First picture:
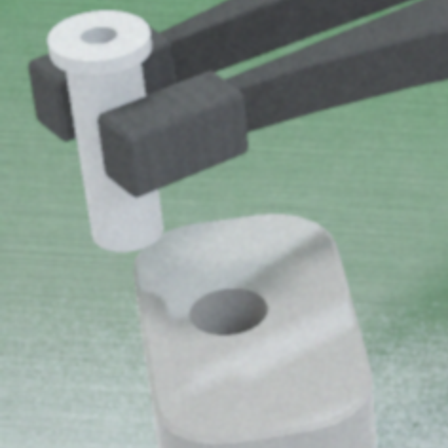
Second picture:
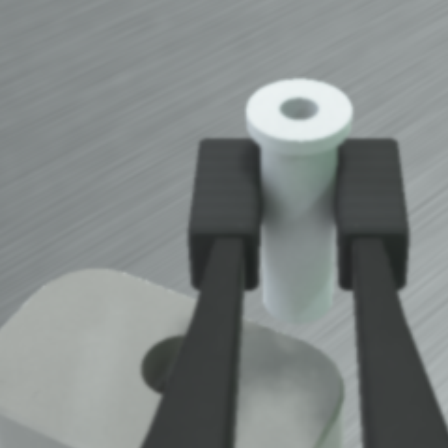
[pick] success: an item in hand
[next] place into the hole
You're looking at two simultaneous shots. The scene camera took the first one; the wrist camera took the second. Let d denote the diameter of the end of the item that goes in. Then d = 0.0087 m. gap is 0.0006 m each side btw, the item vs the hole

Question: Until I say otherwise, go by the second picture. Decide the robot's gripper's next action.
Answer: Move the item 15 mm left and 3 mm toward the camera. Then push it straight in.
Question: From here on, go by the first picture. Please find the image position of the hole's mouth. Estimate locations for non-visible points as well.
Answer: [228, 311]
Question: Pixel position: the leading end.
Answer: [128, 231]
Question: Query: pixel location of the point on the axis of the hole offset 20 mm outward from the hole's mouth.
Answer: [214, 182]
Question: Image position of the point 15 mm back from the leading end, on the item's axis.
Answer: [113, 132]
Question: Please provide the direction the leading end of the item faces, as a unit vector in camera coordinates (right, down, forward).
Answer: [-0.04, 0.82, 0.58]
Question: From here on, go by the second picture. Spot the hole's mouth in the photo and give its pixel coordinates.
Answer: [180, 365]
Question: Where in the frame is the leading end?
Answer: [297, 297]
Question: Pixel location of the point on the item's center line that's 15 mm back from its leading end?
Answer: [298, 205]
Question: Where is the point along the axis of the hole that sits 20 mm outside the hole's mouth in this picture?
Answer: [169, 243]
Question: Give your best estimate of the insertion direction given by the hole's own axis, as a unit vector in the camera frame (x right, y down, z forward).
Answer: [0.01, 0.86, 0.51]
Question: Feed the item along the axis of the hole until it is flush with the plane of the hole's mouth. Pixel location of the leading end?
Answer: [298, 335]
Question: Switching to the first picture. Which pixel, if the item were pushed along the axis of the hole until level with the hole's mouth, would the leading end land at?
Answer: [133, 272]
